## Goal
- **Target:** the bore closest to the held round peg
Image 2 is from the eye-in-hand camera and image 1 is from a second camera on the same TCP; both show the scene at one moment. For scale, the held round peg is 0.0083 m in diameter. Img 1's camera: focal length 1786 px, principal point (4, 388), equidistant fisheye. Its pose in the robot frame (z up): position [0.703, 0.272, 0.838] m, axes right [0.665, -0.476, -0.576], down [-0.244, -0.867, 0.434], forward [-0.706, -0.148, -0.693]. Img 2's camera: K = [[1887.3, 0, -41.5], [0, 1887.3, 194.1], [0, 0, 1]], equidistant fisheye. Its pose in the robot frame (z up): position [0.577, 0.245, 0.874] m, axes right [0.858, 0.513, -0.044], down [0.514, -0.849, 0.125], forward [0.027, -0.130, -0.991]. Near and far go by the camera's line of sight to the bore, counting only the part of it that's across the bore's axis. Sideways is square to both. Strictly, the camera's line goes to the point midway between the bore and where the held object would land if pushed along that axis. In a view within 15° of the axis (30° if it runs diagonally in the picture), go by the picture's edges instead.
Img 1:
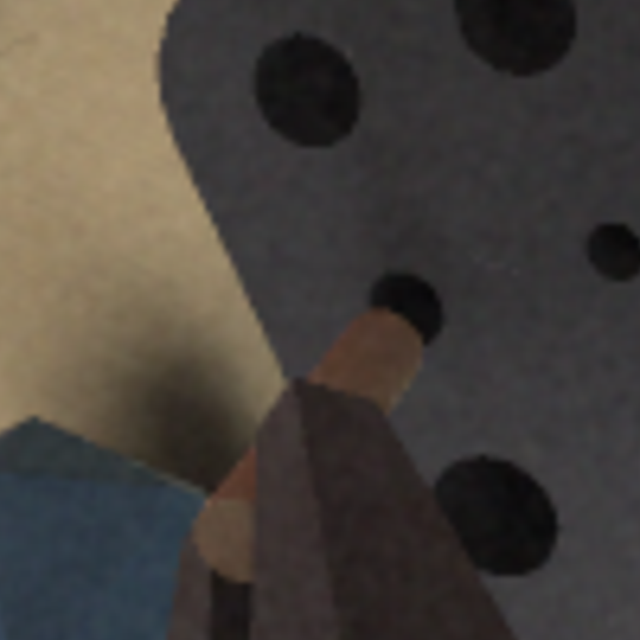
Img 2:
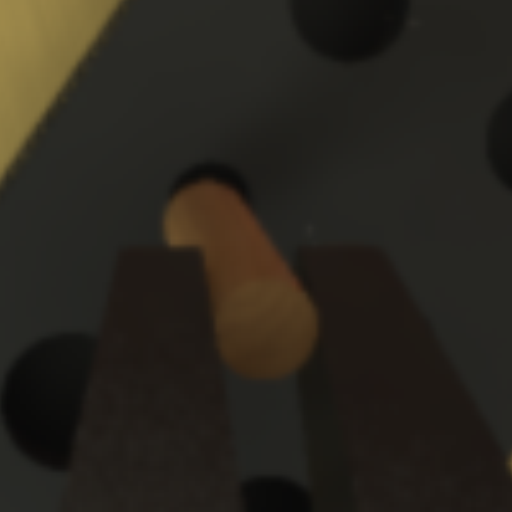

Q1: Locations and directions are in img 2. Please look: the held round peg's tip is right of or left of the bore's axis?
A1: Left

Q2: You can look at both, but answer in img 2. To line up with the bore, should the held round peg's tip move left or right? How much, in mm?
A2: 1.0 mm right

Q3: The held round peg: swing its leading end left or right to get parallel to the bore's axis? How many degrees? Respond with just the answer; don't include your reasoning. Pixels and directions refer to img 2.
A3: 3 degrees right

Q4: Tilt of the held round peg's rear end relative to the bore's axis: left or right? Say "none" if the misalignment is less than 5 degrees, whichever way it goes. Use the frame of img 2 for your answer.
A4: none

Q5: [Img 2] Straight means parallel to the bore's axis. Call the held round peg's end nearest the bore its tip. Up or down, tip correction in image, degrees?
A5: Down 5°

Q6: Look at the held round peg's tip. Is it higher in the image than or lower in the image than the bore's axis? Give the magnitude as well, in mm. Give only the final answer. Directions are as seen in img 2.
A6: 1.1 mm lower
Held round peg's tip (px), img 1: (384, 347)
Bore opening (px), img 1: (405, 310)
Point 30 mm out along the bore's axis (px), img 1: (270, 443)
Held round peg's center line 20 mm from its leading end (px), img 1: (313, 442)
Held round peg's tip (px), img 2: (206, 223)
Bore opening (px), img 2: (210, 204)
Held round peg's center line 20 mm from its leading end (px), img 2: (235, 274)
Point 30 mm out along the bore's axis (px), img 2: (241, 250)
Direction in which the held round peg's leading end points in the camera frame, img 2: [0.00, -0.21, 0.98]
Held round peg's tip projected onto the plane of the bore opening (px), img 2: (201, 215)
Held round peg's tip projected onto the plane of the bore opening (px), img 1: (408, 323)
